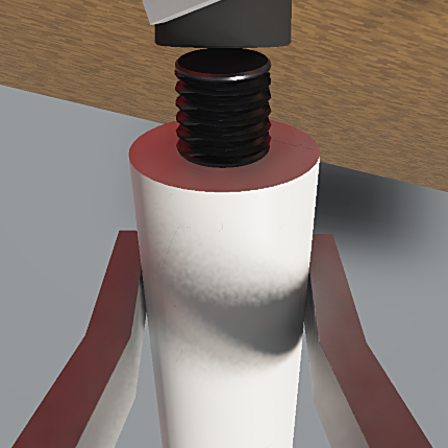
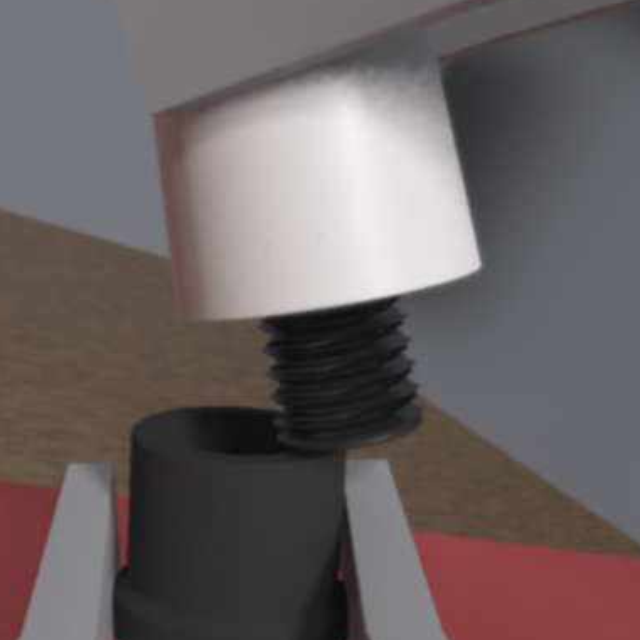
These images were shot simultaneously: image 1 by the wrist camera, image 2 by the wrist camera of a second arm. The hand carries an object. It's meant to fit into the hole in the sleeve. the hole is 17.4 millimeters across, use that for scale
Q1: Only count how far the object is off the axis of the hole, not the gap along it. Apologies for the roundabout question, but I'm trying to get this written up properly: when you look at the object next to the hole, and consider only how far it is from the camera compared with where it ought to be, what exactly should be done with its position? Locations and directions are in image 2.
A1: Move it farther from the camera
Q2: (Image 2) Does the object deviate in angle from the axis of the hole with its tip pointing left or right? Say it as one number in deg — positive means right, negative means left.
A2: 13
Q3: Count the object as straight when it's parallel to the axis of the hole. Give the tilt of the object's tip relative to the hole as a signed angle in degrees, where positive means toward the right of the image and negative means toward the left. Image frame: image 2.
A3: +13°
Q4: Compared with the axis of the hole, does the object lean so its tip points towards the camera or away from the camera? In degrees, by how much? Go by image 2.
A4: Towards, 3°
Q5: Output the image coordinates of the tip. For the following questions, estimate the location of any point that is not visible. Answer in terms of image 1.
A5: (222, 59)
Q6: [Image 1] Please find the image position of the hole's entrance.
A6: (222, 44)
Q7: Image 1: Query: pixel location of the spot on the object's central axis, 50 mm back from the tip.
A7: (225, 322)
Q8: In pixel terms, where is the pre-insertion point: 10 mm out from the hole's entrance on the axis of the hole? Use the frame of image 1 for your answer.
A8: (222, 101)
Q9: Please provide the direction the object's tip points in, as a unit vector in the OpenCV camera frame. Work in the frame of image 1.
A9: [-0.03, -0.93, -0.36]
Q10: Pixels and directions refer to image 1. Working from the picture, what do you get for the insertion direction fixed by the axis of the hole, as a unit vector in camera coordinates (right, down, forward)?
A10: [0.00, -0.99, -0.14]
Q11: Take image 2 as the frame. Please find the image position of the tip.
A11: (350, 434)
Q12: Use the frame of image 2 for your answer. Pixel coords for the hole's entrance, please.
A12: (239, 432)
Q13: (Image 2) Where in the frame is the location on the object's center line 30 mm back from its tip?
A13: (303, 153)
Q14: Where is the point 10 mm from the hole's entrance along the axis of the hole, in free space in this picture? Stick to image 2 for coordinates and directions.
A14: (243, 343)
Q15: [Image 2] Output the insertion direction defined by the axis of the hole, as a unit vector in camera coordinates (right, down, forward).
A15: [-0.04, 0.99, 0.16]
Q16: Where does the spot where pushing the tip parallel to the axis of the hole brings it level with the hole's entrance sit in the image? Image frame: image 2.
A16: (349, 450)
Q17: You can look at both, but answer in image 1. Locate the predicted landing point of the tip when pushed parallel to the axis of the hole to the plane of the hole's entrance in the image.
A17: (222, 48)
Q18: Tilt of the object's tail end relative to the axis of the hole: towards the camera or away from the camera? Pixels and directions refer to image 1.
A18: Away
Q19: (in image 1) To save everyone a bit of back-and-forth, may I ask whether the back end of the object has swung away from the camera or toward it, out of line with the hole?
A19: Away
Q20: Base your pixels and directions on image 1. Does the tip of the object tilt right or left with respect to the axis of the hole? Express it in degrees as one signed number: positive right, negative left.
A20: -1
